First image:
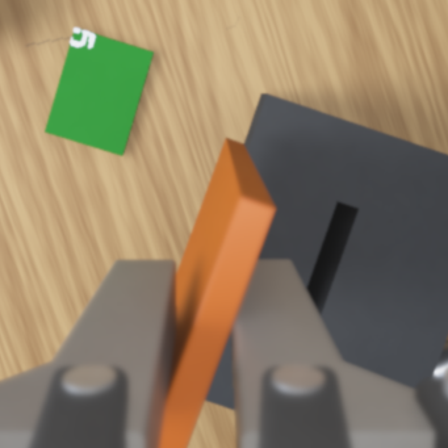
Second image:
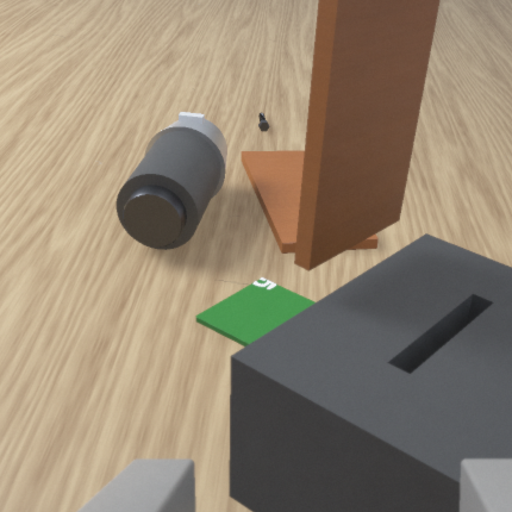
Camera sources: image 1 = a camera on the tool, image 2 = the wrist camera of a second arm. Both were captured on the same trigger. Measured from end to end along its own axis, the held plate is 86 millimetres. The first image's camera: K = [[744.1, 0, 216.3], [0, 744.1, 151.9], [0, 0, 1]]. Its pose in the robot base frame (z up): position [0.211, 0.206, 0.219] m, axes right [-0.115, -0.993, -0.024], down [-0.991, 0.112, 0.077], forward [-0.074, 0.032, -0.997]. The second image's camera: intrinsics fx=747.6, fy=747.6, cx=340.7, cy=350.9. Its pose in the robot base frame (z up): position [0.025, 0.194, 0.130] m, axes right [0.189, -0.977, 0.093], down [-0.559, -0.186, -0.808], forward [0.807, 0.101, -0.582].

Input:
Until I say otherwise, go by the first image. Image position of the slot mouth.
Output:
(322, 277)

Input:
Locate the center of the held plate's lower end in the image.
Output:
(208, 213)

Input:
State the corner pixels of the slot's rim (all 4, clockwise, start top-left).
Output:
(337, 201), (359, 208), (308, 351), (286, 344)

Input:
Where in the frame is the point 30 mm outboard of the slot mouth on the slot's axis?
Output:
(340, 313)

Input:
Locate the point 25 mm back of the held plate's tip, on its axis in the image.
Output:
(207, 235)

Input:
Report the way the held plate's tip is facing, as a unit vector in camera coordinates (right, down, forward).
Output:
[-0.01, -0.10, 1.00]

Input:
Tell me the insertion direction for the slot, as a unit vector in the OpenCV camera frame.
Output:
[0.02, -0.08, 1.00]

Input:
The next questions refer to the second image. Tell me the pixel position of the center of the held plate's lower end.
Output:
(350, 241)

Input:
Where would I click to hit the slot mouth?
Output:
(444, 330)

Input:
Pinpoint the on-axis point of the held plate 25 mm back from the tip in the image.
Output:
(364, 140)

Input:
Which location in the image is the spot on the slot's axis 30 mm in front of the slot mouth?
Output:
(471, 204)

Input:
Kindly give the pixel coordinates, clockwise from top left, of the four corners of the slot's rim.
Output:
(387, 362), (473, 293), (494, 302), (410, 374)

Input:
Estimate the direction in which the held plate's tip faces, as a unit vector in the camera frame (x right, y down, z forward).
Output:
[-0.12, 0.79, 0.61]

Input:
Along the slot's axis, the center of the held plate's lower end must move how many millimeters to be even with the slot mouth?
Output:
7 mm

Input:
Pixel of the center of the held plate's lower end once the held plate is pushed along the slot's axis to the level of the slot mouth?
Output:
(347, 267)

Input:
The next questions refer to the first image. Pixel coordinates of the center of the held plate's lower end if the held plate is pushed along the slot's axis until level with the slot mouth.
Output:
(209, 208)

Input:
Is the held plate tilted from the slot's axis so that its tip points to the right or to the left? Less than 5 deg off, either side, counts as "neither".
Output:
neither

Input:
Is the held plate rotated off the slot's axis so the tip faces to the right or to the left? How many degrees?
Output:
2 deg left

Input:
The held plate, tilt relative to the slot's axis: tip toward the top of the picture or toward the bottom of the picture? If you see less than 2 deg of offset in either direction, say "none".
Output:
none

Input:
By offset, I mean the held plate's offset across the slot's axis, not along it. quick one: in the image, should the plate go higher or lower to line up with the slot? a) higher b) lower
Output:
b

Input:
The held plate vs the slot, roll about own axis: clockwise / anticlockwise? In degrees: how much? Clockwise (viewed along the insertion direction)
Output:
1 deg clockwise

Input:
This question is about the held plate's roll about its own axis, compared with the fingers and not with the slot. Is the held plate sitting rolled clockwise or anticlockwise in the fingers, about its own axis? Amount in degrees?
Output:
20 deg clockwise

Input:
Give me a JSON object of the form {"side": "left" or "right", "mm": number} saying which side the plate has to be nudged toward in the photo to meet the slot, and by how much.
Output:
{"side": "right", "mm": 28}

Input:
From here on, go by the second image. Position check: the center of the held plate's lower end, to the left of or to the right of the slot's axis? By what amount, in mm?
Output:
24 mm left

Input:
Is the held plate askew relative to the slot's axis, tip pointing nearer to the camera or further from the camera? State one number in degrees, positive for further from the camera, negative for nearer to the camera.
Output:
2
